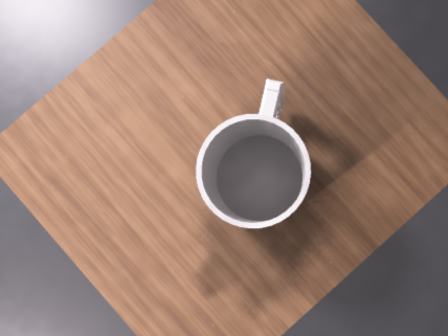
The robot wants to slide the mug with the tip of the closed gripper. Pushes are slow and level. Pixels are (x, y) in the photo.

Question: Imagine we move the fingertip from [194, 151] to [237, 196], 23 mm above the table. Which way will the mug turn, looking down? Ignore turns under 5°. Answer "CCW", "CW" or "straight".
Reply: CCW
